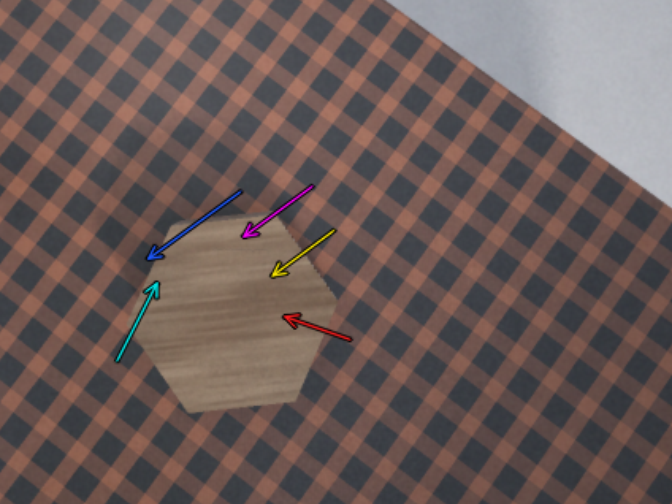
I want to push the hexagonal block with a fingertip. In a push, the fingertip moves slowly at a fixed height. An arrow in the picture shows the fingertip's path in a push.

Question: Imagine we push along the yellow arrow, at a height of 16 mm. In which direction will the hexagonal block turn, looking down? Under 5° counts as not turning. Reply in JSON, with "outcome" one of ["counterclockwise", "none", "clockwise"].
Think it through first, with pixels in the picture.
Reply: The push goes from (334, 230) to (272, 275).
In the picture, it goes mostly left.
The center of mass is at (234, 304).
The push's line passes through the center of mass.
Pushing left, through the center of mass, slides it with almost no turn.
Answer: {"outcome": "none"}
